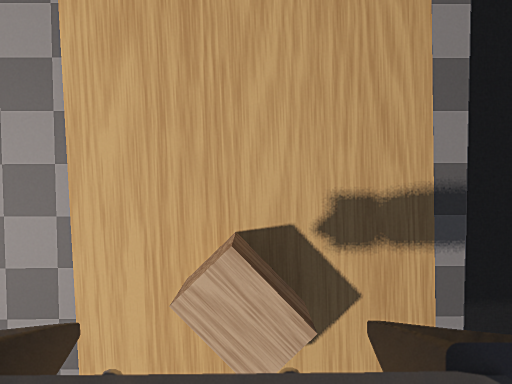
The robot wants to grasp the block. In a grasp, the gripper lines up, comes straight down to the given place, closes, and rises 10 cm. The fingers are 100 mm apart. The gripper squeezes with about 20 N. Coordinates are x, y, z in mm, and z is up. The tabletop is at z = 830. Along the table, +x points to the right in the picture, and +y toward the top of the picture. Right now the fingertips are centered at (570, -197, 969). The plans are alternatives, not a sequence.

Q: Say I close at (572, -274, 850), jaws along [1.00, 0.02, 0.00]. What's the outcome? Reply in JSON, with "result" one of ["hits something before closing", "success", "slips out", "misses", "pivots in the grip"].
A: {"result": "slips out"}

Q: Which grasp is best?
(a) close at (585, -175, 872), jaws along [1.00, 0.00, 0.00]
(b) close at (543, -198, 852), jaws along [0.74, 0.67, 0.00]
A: (b)

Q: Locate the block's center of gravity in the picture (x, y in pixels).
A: (244, 303)

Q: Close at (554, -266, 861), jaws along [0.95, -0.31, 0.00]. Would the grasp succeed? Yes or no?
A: No

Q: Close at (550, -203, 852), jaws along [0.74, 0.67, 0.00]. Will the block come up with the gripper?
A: Yes

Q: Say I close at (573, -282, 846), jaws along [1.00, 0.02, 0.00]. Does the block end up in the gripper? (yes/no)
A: no

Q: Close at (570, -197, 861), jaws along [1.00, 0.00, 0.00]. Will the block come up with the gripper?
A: No

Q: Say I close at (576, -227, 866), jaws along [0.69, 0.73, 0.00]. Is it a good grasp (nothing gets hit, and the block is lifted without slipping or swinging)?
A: Yes

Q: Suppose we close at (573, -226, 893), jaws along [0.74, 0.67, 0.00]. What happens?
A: The fingers miss it, and close on air.

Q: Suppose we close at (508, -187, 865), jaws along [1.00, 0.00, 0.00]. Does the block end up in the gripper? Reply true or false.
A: false
